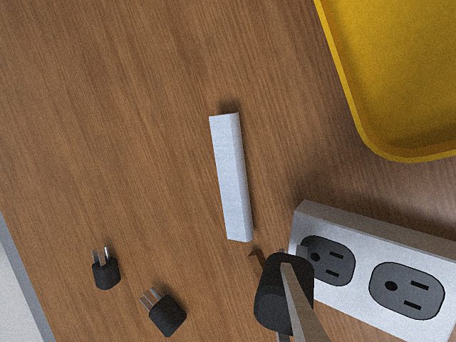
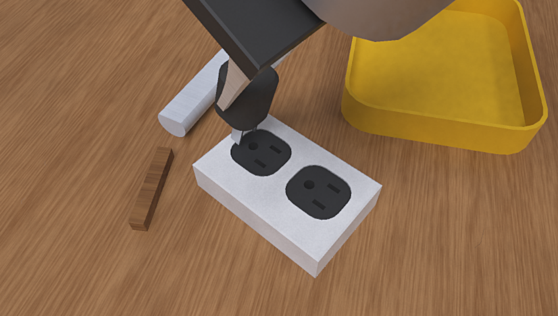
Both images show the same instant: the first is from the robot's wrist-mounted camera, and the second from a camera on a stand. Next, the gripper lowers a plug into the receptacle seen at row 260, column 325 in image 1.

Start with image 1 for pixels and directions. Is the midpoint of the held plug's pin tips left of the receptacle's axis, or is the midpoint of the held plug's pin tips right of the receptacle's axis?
Left
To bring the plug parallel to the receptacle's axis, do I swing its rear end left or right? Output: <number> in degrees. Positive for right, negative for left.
-14
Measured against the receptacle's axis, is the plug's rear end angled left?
No
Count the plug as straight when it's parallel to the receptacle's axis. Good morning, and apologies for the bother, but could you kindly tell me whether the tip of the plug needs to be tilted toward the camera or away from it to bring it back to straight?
Toward
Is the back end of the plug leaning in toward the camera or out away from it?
toward
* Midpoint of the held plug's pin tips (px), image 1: [291, 253]
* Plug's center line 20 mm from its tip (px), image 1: [288, 274]
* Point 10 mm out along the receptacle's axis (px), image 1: [320, 270]
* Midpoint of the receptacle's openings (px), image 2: [261, 151]
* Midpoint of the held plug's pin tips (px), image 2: [236, 128]
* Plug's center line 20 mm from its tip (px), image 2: [241, 107]
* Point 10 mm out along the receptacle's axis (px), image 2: [260, 139]
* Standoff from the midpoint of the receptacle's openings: 5.6 mm
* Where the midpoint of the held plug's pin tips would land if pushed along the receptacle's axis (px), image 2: [237, 135]
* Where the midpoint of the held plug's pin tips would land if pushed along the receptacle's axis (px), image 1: [295, 249]
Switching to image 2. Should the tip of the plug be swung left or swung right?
It should be swung right.
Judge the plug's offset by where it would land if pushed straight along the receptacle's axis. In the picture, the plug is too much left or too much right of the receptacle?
Too much left
